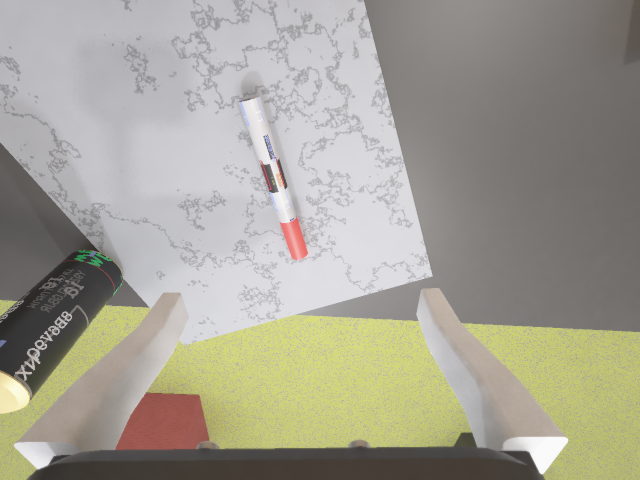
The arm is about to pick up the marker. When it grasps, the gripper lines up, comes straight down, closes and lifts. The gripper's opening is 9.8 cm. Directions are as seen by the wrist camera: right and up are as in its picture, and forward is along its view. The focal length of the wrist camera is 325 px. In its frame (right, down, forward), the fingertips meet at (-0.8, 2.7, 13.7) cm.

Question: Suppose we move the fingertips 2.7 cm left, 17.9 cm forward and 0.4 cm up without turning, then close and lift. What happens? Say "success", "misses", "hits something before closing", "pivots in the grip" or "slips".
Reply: misses
